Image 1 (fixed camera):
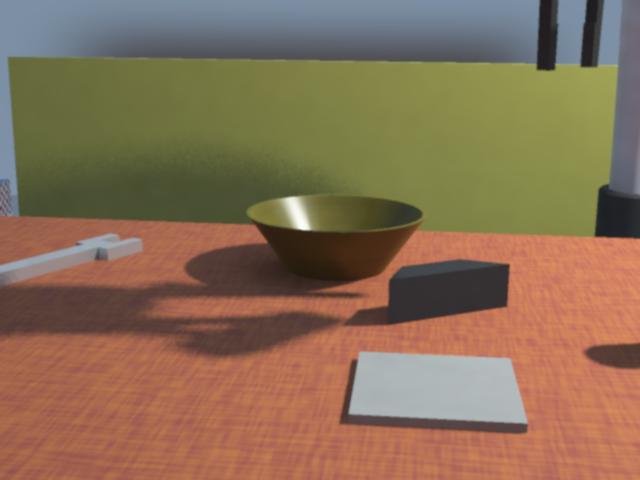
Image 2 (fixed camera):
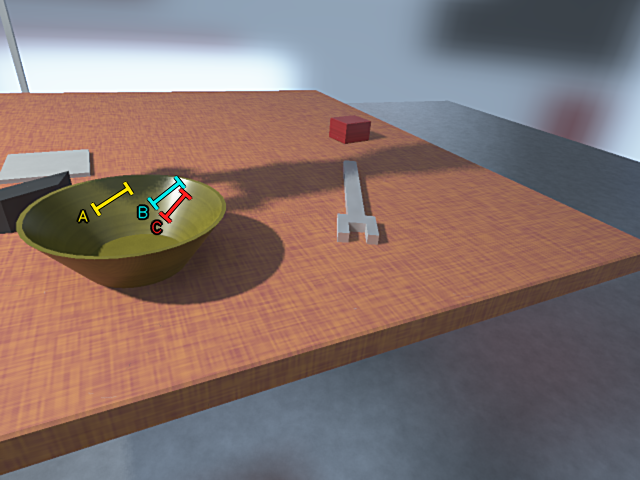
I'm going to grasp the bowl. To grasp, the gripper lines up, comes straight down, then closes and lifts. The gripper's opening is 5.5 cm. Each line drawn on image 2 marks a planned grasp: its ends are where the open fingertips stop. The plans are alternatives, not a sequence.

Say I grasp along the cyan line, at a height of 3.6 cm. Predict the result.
It swings in the fingers, since they grip too far from its center of mass.

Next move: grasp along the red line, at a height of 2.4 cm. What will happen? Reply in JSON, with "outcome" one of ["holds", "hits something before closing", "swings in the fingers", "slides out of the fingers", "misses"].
{"outcome": "swings in the fingers"}
